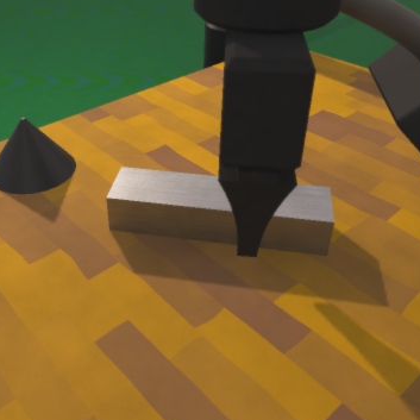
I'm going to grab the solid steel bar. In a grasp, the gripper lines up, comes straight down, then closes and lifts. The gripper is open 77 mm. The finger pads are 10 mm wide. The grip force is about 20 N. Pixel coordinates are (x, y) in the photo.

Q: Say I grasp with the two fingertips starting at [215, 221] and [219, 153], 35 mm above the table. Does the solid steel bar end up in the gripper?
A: No
